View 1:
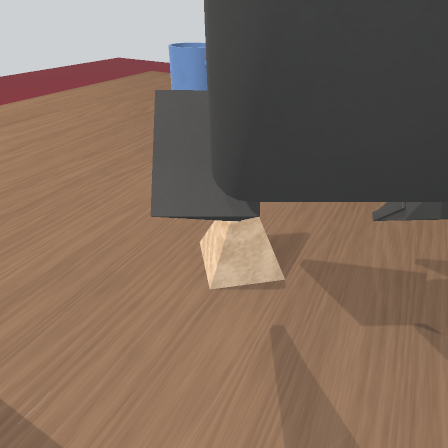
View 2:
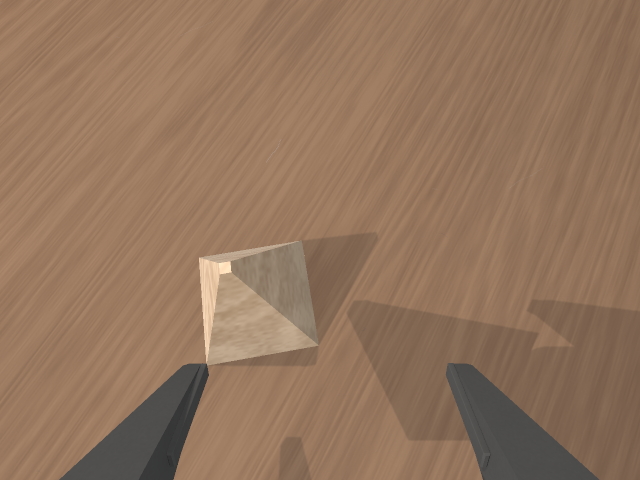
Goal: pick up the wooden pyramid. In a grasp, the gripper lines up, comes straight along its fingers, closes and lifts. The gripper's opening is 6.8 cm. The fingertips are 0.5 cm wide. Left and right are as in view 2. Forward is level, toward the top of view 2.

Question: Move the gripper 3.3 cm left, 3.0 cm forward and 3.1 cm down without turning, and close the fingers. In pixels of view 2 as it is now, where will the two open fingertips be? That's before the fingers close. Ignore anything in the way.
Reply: (153, 288) and (328, 288)

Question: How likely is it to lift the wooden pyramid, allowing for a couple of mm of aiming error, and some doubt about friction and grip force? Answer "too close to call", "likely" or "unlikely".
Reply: likely
